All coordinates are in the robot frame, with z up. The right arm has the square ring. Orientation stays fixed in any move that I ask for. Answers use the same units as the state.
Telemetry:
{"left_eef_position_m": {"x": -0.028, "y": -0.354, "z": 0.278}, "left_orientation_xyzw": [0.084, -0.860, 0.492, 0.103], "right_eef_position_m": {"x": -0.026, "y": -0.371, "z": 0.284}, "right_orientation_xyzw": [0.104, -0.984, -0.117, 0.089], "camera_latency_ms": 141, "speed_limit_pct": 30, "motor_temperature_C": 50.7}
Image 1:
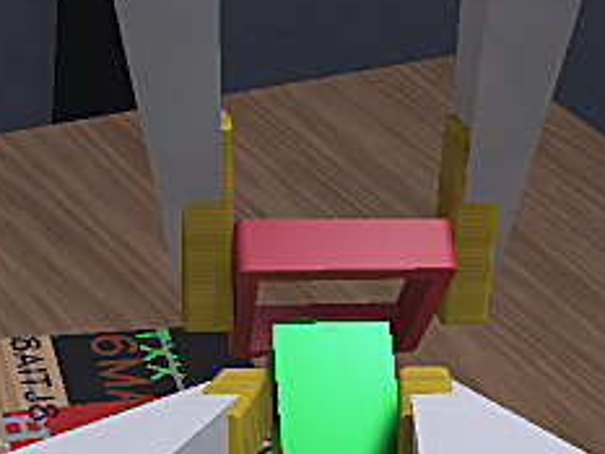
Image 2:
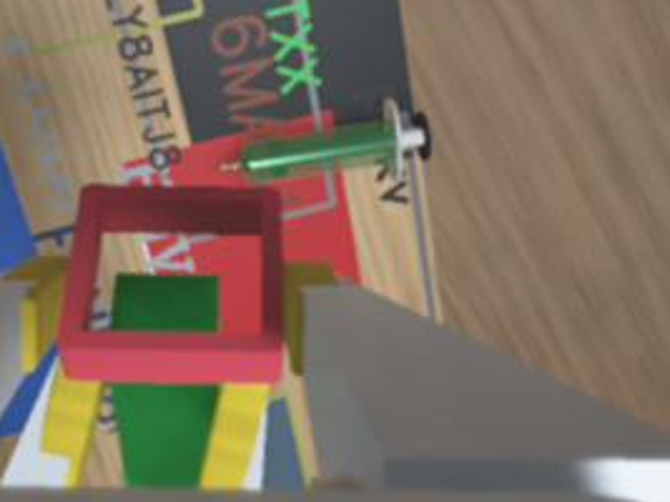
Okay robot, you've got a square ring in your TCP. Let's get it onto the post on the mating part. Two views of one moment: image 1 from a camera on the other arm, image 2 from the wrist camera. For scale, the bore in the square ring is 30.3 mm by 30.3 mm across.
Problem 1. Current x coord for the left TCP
-0.028 m

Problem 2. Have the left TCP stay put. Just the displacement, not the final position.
{"x": 0.000, "y": 0.000, "z": 0.000}
